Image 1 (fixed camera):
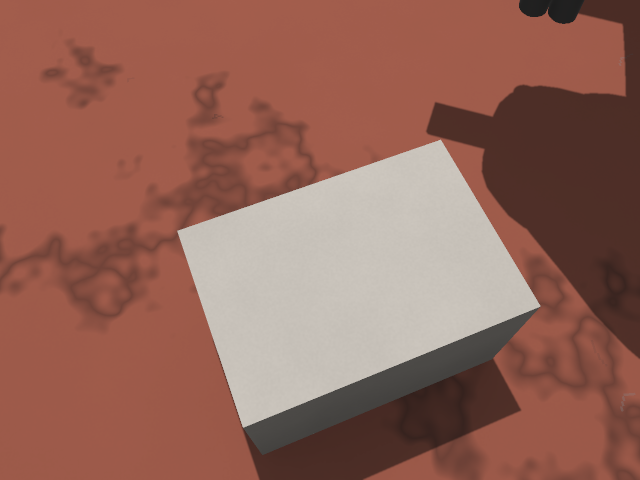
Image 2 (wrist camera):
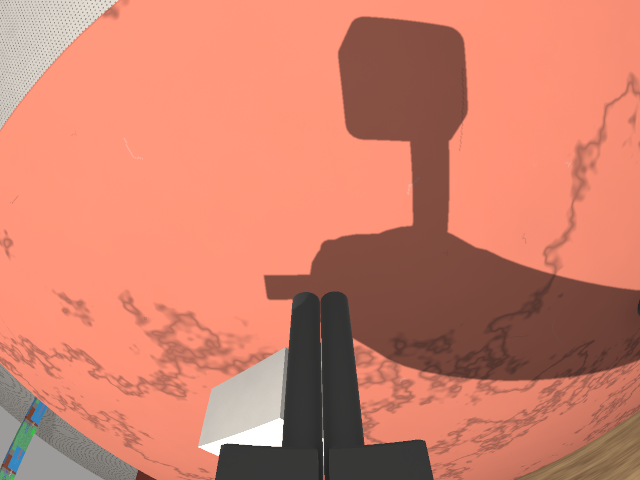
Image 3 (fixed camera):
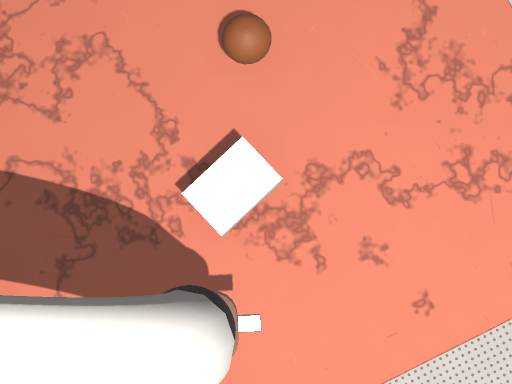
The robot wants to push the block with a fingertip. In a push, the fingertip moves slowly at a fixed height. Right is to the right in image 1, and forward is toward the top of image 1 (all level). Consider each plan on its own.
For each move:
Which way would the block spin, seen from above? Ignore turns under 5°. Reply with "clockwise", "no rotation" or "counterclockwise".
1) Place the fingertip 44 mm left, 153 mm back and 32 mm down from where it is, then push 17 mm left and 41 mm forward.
no rotation
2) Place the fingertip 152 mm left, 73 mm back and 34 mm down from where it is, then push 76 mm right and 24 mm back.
counterclockwise
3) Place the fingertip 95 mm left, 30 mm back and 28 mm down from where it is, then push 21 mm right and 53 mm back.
no rotation
